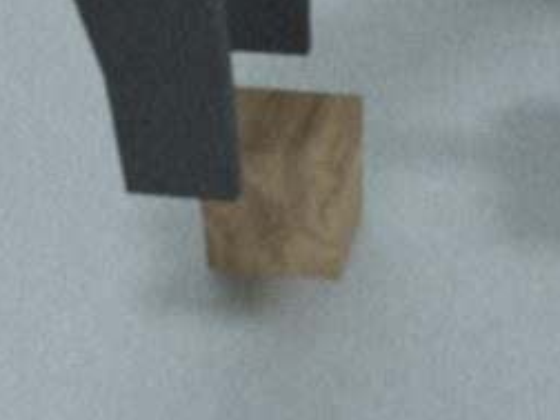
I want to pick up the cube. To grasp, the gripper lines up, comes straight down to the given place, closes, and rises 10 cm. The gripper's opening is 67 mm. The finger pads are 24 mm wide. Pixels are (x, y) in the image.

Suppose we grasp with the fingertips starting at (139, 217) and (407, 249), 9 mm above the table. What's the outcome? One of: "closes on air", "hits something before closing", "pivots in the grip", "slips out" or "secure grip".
secure grip
